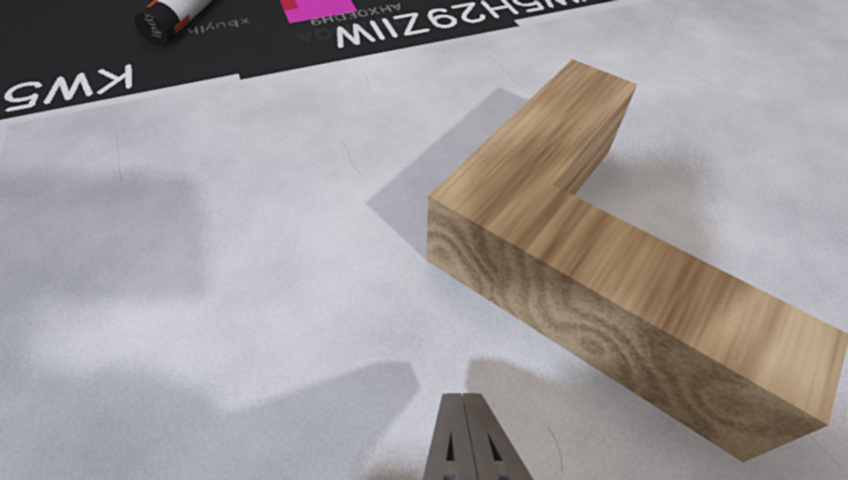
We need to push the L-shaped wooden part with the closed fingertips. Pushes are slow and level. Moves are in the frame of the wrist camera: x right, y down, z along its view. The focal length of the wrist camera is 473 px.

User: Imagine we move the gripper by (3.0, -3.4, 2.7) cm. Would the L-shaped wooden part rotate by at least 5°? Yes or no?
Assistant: No

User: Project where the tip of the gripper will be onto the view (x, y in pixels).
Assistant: (561, 250)

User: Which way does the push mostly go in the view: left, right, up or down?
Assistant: up
